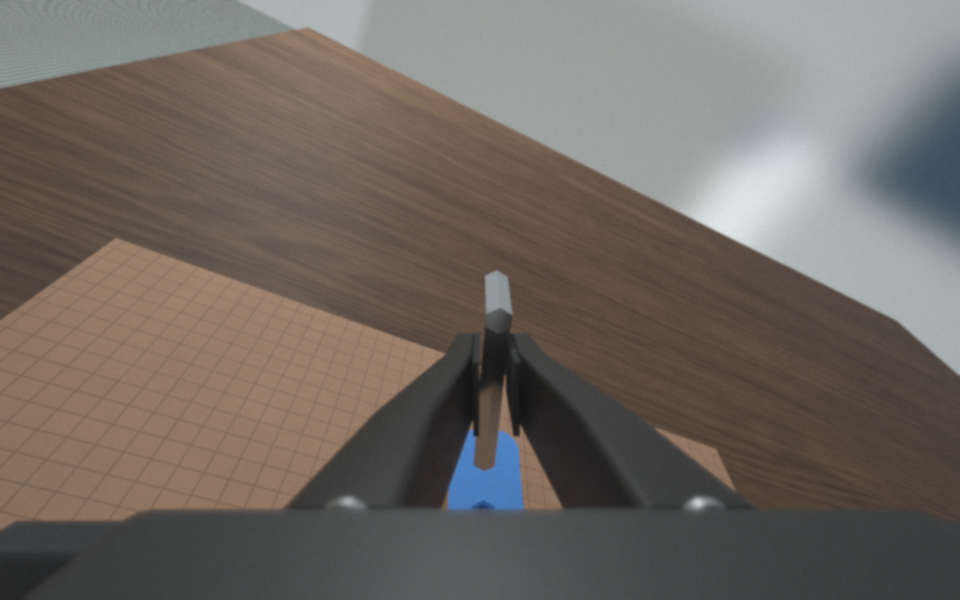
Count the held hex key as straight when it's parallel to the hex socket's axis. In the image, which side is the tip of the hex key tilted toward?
Left

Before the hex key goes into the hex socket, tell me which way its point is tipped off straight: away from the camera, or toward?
Toward

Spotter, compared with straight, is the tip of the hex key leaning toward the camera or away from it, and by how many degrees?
Toward the camera, 7.6°

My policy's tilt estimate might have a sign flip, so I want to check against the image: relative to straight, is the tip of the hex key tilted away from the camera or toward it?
The tip is tilted toward the camera.
